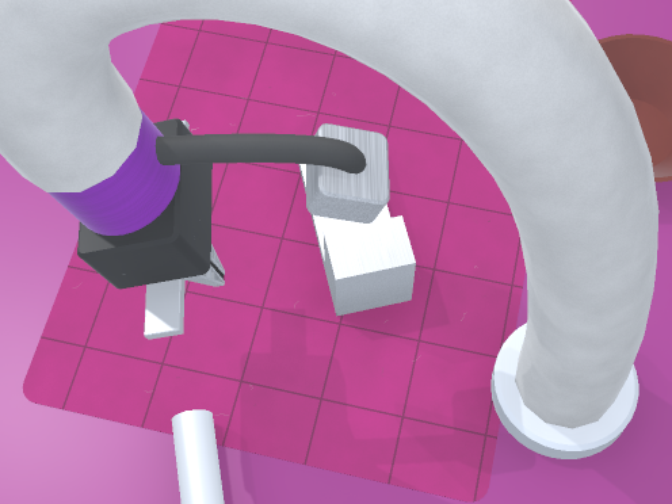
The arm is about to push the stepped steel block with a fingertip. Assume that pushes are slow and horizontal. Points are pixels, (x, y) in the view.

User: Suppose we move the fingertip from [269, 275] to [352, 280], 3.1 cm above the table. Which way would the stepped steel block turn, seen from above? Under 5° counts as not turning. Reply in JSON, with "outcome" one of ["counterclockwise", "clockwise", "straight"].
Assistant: {"outcome": "counterclockwise"}
